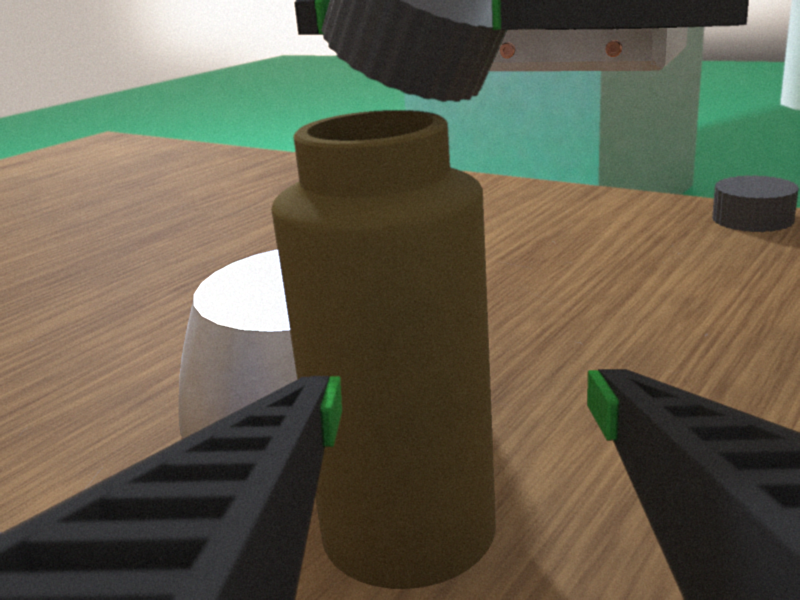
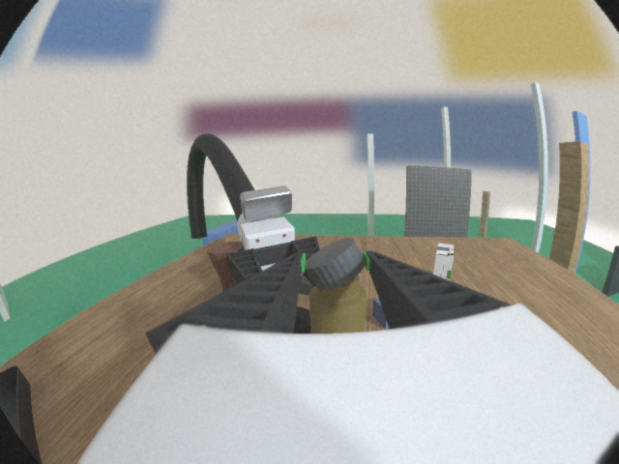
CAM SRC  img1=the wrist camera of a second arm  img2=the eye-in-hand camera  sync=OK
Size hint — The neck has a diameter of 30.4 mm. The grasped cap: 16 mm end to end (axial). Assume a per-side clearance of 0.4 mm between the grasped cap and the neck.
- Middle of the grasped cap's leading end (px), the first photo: (403, 57)
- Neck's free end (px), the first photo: (370, 125)
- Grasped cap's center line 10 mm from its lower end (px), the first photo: (419, 11)
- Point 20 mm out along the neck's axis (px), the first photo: (360, 18)
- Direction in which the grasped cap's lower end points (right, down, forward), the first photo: [-0.33, 0.73, 0.59]
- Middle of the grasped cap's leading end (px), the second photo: (340, 273)
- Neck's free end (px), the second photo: (338, 276)
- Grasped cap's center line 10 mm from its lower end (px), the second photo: (333, 260)
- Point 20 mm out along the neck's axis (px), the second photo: (338, 250)
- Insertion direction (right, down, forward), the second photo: [0.03, 0.97, 0.24]
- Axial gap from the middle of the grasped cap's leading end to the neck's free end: 10.4 mm
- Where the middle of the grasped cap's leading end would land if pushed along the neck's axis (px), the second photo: (340, 287)
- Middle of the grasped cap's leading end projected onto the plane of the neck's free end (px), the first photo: (406, 107)

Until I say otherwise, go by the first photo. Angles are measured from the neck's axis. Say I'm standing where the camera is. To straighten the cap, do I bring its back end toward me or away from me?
Away

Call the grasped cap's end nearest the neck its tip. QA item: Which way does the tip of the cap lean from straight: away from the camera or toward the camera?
The tip leans 15.8° away from the camera.

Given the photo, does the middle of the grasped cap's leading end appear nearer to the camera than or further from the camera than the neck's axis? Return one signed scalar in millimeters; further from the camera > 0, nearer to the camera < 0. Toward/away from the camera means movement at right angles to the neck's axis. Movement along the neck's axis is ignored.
15.2

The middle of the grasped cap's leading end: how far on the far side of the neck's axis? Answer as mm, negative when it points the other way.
15.2

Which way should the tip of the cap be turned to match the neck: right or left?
Right

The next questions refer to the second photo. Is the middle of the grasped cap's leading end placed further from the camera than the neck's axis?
No

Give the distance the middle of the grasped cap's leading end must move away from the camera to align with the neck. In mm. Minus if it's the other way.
17.0
